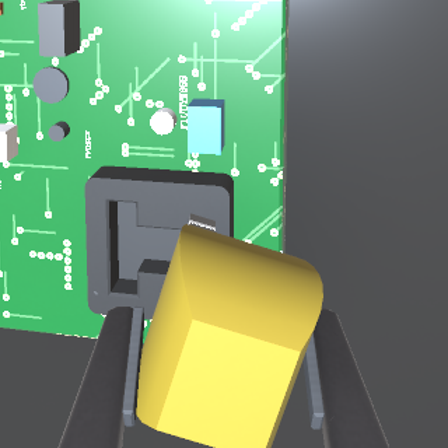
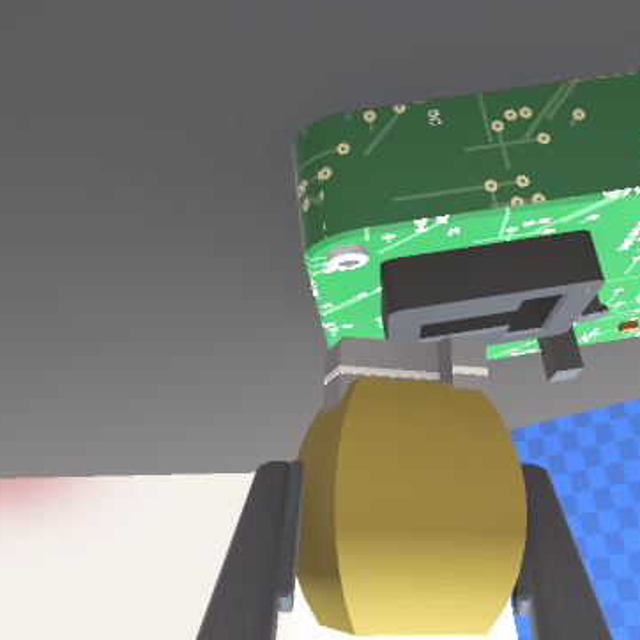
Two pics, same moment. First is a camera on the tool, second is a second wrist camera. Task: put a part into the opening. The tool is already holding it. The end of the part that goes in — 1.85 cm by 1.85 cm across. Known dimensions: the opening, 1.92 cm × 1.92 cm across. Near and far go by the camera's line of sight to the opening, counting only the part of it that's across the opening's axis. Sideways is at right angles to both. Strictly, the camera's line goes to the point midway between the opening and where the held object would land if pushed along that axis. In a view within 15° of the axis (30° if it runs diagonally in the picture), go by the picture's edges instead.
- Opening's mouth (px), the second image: [487, 324]
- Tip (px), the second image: [397, 348]
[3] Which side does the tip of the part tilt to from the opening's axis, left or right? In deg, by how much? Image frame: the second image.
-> Right, 9.1°
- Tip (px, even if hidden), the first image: [222, 269]
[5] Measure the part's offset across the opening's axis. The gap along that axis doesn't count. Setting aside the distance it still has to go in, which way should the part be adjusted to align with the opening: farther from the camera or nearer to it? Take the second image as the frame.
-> Farther
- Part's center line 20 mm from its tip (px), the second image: [397, 508]
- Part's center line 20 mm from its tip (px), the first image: [225, 334]
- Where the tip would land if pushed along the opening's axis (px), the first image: [224, 265]
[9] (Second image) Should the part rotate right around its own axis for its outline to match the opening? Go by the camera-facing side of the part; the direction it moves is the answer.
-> No
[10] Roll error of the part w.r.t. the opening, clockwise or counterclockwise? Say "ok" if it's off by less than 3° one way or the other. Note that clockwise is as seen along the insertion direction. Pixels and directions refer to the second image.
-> Clockwise
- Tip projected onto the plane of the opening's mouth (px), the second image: [395, 336]
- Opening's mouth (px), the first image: [156, 252]
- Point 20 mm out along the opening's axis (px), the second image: [520, 476]
